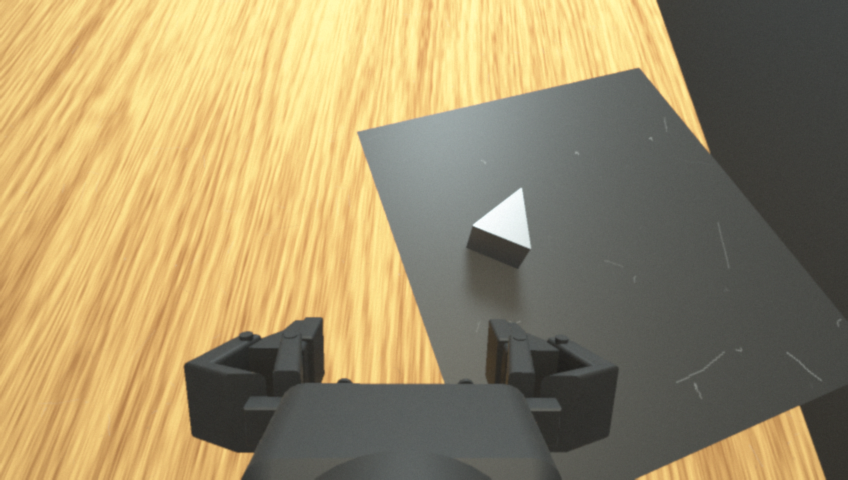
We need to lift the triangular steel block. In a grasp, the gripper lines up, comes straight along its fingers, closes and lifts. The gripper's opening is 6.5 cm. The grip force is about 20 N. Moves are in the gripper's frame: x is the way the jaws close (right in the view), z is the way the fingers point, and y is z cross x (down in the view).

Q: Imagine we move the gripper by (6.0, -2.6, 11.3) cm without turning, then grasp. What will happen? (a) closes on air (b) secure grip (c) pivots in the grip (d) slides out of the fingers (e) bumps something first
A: b

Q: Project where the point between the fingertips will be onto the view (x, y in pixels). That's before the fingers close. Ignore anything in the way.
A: (498, 231)

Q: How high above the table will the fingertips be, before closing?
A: 2.5 cm
